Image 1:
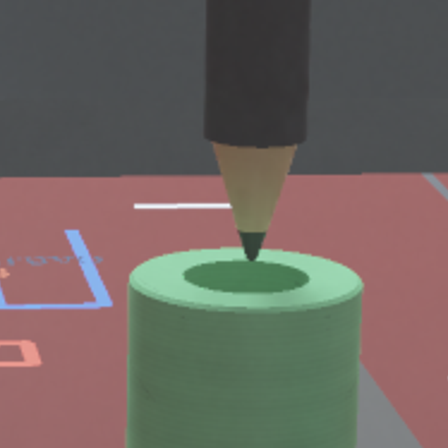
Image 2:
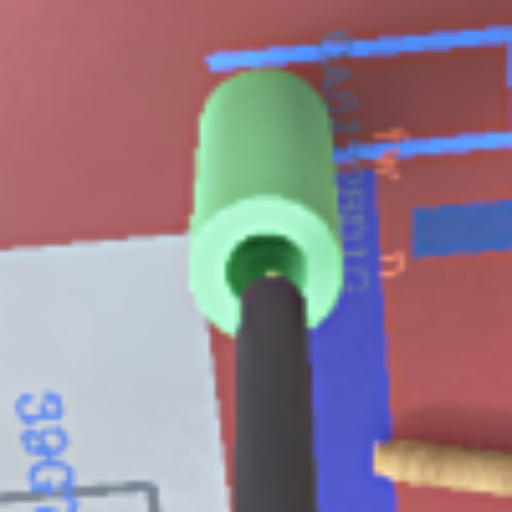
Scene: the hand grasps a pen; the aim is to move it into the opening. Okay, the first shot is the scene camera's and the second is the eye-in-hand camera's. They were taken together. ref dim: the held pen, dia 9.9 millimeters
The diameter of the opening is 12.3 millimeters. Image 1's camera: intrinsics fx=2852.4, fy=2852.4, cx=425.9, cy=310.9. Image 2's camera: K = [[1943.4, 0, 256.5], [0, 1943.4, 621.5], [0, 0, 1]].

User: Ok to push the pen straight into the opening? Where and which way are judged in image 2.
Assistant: Yes. It's lined up and straight, so slide it straight in.
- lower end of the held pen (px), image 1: (251, 259)
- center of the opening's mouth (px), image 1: (246, 276)
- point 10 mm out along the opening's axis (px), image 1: (249, 175)
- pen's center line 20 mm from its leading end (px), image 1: (257, 54)
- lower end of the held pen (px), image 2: (272, 274)
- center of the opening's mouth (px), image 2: (266, 272)
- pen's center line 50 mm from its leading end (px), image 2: (274, 433)
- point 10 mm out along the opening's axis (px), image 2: (267, 299)
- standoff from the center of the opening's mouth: 1.9 mm
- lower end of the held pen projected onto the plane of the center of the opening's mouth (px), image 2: (271, 269)
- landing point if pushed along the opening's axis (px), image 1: (251, 278)
